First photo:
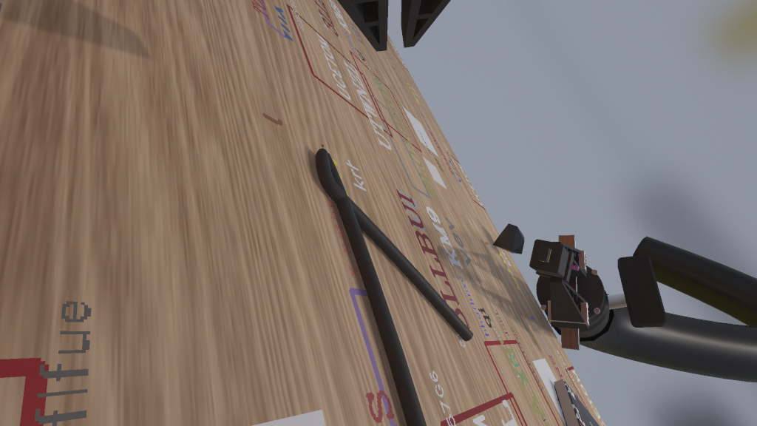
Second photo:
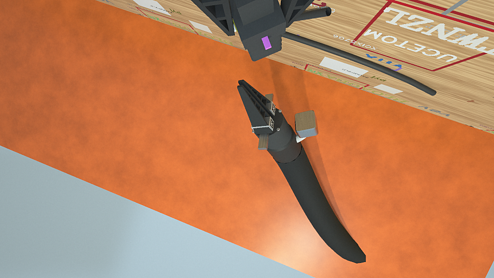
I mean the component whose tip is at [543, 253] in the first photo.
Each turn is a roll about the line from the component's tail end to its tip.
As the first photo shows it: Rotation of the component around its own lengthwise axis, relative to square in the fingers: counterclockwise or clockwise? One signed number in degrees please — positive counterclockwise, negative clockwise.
-13

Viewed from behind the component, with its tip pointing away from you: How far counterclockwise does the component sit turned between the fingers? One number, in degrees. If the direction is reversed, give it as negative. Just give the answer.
13
